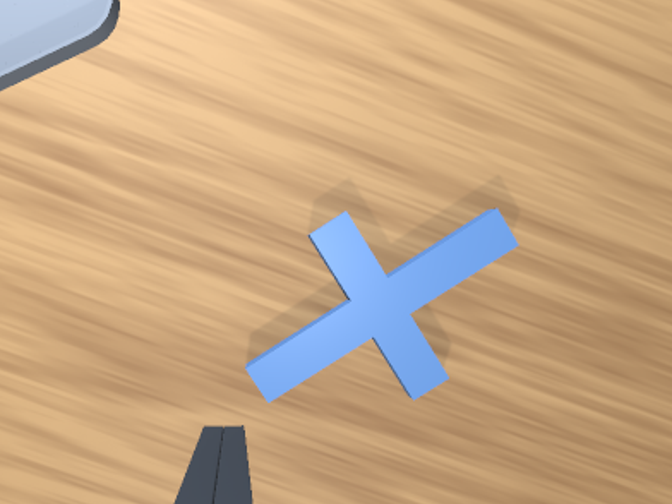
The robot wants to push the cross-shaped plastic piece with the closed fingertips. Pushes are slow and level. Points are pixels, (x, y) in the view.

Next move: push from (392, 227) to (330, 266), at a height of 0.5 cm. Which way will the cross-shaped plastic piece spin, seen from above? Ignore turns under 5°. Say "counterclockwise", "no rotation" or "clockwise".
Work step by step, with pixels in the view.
In the view, it goes mostly left.
The center of mass is at (378, 306).
The push's line passes above the center of mass.
Pushing left, above the center of mass, turns it counterclockwise.
Answer: counterclockwise
